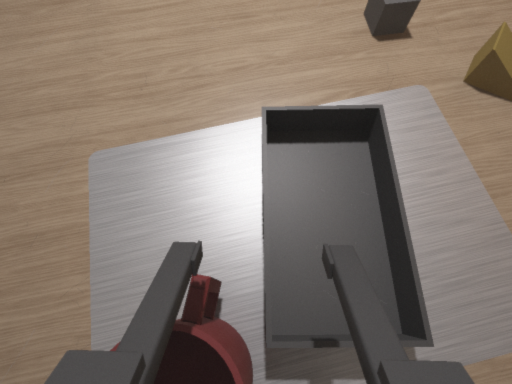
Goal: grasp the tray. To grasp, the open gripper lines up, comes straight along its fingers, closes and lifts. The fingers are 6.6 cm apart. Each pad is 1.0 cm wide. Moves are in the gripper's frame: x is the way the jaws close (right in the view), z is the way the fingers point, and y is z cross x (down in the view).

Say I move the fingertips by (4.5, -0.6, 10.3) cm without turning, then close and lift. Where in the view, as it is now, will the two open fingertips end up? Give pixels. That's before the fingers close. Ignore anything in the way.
(277, 175) and (353, 176)

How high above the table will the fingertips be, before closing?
3.0 cm

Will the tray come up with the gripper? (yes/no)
no

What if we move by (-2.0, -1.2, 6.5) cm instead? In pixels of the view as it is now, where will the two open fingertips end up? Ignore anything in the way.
(193, 183) and (281, 185)

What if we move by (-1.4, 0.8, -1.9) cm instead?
(168, 282) and (299, 285)
